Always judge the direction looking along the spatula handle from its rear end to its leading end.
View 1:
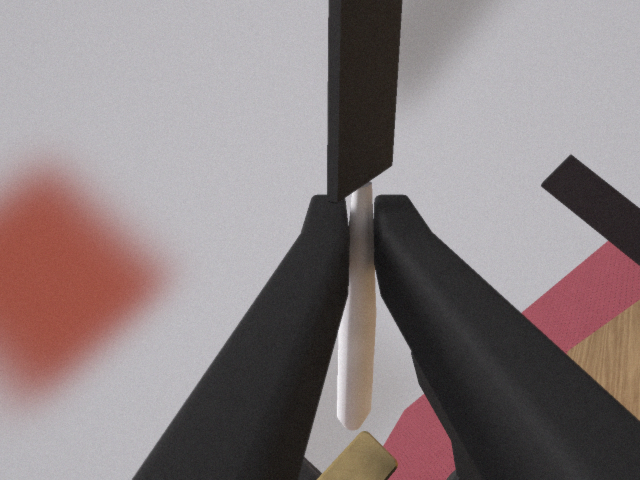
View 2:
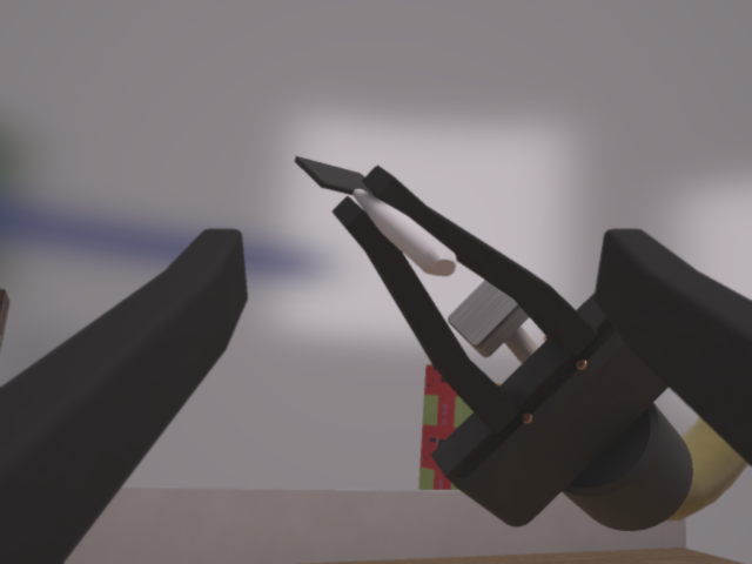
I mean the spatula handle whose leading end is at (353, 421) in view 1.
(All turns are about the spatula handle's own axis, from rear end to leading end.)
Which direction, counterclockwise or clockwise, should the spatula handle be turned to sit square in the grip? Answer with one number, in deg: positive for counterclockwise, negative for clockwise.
29
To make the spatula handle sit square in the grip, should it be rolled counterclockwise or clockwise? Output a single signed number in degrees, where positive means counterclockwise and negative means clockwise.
29
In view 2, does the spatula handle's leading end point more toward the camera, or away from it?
toward
